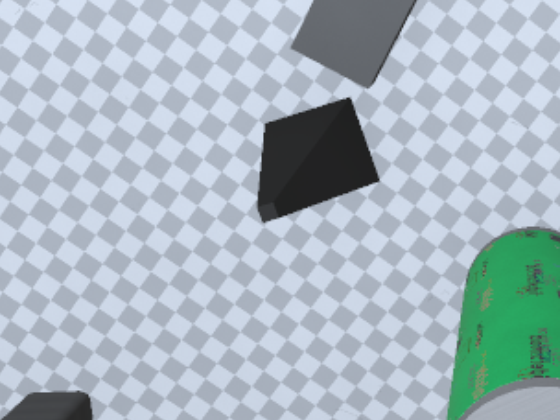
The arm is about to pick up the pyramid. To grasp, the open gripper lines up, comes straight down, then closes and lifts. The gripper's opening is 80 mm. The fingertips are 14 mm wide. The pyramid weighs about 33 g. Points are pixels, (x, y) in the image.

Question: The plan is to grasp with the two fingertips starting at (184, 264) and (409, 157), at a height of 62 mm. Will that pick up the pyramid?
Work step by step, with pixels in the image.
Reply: Way in: clear.
The fingers overlap it by 20 mm from their tips.
Width at the pads: 12 mm
Once gripped, the pads press on it about 10° from head-on.
Weight: about 33 g
Center of mass: (309, 167), 3 mm horizontally from the middle of where it's gripped
The pads can hold that.
Answer: Yes
